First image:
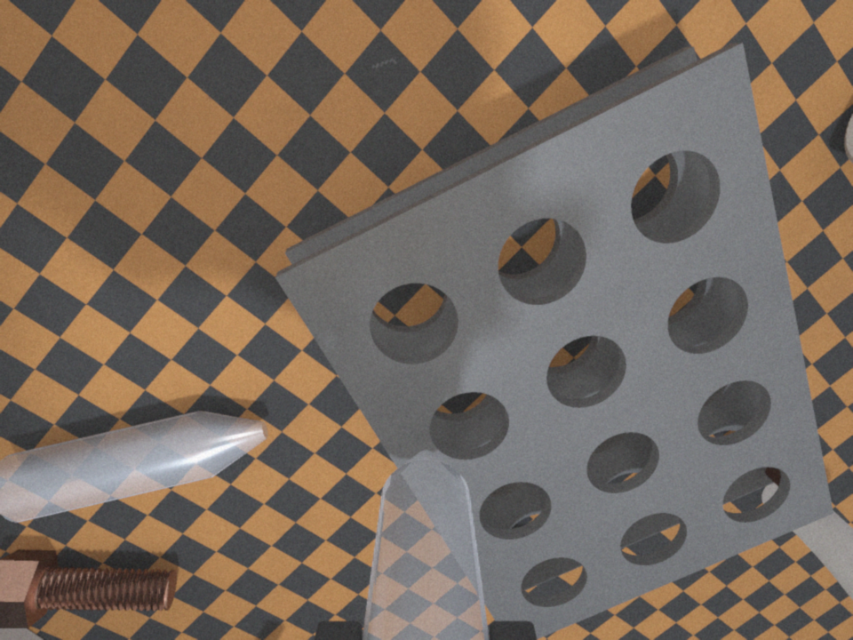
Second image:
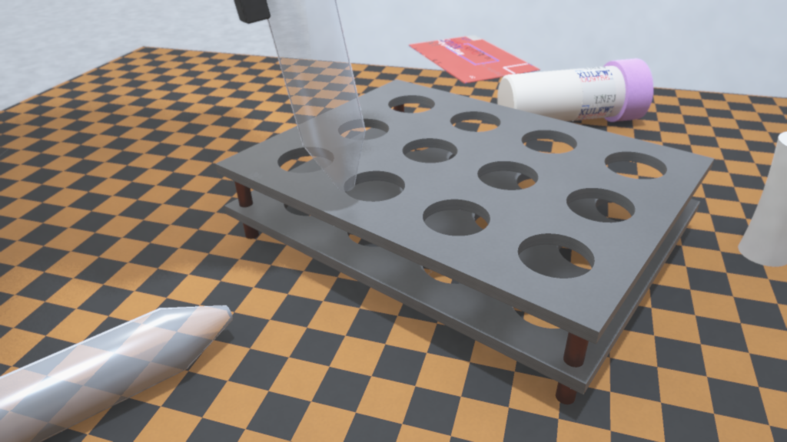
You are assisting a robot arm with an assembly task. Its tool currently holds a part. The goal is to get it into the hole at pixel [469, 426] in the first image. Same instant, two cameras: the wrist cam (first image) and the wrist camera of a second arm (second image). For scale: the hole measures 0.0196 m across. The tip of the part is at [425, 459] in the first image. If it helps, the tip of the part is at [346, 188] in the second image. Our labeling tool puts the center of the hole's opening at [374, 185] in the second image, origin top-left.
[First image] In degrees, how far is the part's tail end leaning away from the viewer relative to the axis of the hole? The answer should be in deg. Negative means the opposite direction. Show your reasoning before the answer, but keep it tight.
If it were straight, the part would be seen about 38° from end-on
It's seen about 29° from end-on
Its tail end leans 38 - 29 = 9° toward the viewer, so its tip points away from the viewer
=> -9
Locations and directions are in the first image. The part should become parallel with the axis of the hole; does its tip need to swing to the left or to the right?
Left
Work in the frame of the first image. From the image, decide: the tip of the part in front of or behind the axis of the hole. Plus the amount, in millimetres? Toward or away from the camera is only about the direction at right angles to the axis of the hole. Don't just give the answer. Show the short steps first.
The first image: tip at [425, 459], hole at [469, 426]
The second image: tip at [346, 188], hole at [374, 185]
Let g be the gap along the axis, d the offset away from the first image's camera, and s the offset to the right in the first image
s ≈ -12.1 mm
In the first image it looks 4.1 mm out along the axis: 0.59 g + 0.8 d + 0.06 s = 4.1
In the second image it looks -0.4 mm out along the axis: 0.87 g - 0.4 d + 0.29 s = -0.4
Solving: g = 4.7 mm, d = 2.5 mm
=> Behind, 2.5 mm
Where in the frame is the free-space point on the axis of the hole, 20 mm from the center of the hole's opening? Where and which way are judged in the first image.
[487, 481]
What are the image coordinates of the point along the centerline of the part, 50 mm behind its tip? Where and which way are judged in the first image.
[425, 626]
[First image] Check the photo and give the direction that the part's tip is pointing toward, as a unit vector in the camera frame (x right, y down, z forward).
[0.00, -0.27, 0.96]
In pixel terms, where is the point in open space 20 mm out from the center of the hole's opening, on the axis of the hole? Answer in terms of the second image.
[371, 127]
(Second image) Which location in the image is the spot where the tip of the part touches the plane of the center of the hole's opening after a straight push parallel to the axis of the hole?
[347, 201]
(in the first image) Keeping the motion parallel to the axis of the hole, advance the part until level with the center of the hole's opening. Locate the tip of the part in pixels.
[423, 446]
